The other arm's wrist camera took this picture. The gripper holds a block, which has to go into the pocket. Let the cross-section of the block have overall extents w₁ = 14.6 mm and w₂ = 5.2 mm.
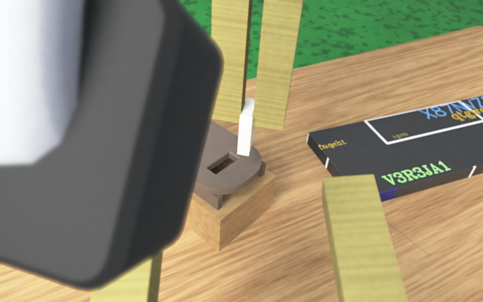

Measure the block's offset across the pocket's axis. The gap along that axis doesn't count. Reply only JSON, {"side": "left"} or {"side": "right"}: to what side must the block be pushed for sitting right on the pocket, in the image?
{"side": "left"}

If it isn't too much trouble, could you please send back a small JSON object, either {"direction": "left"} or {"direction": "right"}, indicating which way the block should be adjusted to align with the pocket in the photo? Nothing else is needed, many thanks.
{"direction": "left"}

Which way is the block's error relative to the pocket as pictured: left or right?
Right

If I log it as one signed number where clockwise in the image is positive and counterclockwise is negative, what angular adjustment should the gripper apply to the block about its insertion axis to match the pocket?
31°

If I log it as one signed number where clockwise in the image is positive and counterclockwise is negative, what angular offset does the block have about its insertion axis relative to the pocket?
-31°
